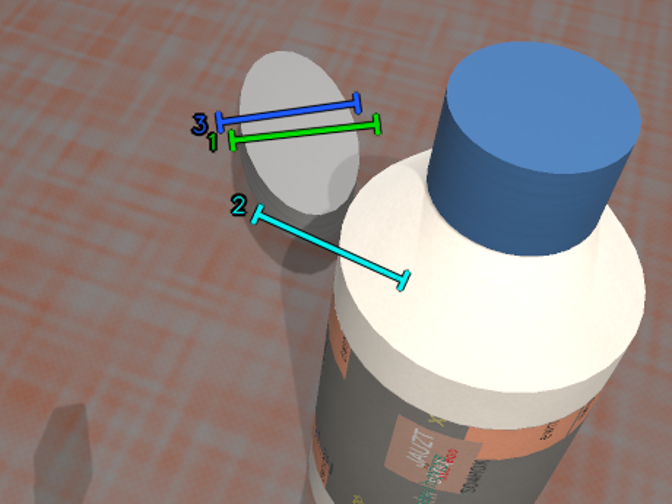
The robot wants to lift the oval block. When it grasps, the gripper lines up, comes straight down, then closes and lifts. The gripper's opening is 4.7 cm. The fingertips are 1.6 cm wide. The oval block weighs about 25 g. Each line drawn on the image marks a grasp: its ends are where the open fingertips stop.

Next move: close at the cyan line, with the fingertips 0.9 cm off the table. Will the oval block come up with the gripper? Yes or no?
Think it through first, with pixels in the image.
Open fingertips: [257, 214] and [403, 280]
Way in: a finger hits the oval block at [269, 184].
Answer: No
